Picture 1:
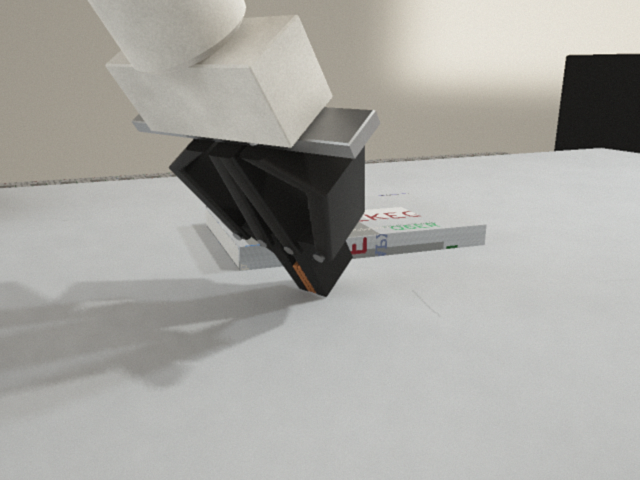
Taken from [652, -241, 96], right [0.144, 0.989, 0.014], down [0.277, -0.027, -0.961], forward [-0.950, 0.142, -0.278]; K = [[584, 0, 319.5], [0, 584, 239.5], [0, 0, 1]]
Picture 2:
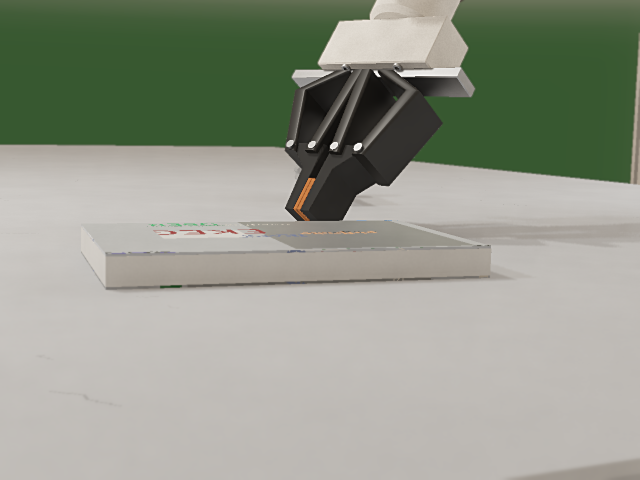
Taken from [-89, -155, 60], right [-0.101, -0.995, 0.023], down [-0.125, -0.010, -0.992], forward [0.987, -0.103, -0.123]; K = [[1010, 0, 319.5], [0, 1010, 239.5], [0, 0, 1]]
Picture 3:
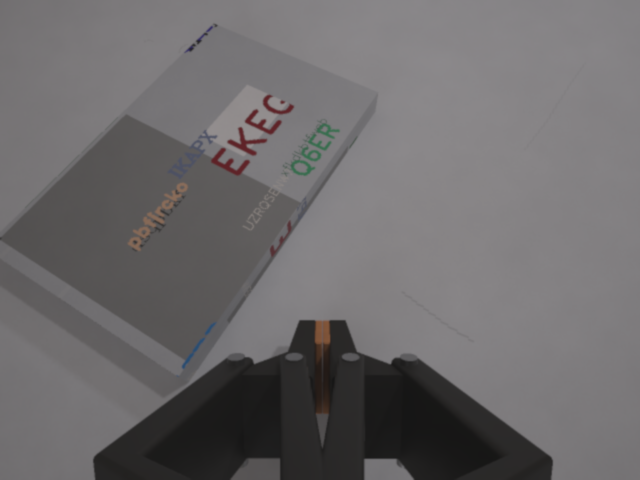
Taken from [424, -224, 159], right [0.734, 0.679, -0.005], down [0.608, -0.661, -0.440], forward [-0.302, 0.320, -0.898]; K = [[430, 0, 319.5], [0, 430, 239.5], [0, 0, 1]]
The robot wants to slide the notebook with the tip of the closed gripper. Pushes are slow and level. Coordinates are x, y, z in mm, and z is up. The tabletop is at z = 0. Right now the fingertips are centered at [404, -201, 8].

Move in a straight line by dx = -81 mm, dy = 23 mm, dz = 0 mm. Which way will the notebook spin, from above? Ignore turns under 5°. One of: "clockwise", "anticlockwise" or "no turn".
no turn
